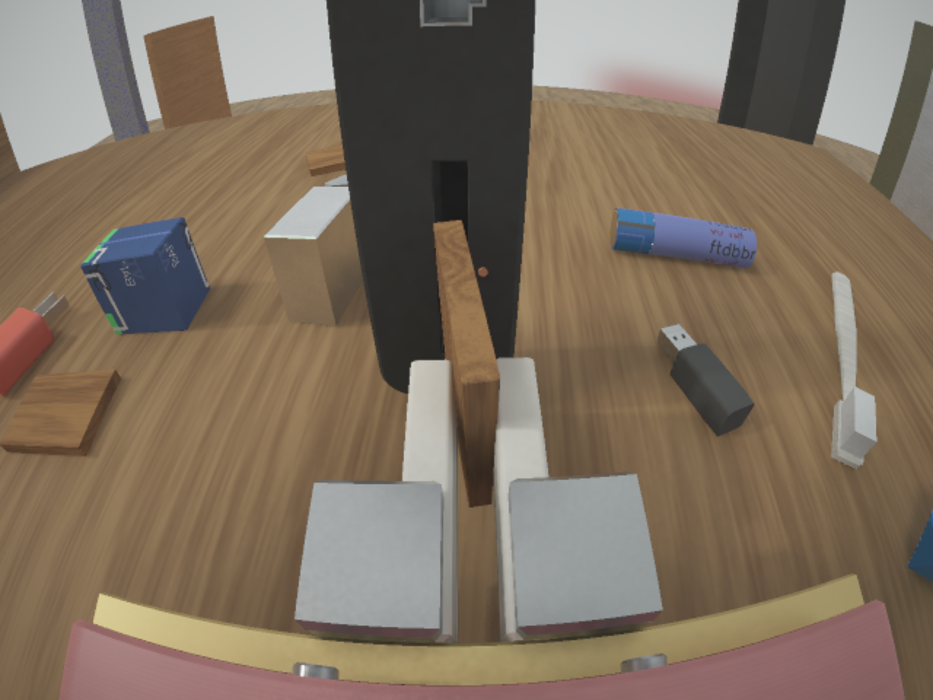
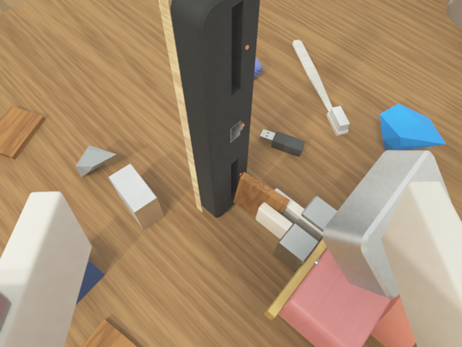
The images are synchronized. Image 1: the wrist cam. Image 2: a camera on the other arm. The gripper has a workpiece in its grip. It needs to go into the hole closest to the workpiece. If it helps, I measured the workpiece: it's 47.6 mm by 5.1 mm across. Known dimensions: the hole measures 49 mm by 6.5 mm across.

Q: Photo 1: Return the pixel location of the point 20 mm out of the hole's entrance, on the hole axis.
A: (445, 334)
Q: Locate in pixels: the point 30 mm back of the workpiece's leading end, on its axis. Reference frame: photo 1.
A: (475, 433)
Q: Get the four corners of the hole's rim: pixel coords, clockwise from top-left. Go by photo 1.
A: (431, 161), (467, 161), (468, 354), (442, 353)
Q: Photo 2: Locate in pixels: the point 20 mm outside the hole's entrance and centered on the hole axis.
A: (255, 197)
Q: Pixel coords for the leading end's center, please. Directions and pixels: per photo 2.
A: (238, 188)
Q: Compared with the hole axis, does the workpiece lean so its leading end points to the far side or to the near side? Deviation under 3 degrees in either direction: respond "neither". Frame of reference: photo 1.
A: near side
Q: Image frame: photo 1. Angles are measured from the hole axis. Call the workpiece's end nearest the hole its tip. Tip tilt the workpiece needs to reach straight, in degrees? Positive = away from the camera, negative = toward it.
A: +6°
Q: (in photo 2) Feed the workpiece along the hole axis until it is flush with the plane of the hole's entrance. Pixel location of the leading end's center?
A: (234, 185)
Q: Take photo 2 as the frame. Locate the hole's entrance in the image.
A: (234, 179)
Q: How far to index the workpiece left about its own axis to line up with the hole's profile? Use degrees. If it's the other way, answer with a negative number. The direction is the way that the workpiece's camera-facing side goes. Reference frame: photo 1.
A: -1
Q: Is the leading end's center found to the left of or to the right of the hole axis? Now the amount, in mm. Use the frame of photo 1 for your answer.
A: right, 1.0 mm
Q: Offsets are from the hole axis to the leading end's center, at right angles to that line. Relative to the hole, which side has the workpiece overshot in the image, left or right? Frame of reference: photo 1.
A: Right
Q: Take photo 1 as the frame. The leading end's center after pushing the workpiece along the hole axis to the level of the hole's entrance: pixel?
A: (454, 300)
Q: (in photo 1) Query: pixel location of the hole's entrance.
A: (452, 270)
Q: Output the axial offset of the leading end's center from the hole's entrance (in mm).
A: 3.7 mm
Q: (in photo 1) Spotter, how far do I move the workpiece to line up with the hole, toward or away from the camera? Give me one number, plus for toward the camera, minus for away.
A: +7.9 mm
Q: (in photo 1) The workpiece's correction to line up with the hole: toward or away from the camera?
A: Toward
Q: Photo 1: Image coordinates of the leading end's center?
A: (452, 311)
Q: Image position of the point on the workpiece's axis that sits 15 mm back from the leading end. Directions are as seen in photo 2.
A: (255, 199)
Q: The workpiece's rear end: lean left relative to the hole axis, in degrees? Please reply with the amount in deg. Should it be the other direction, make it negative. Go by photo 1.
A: -12
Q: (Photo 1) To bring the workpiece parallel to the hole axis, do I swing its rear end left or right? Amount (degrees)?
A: left, 12 degrees
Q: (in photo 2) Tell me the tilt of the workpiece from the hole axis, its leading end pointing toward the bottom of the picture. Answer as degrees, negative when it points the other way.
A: 8
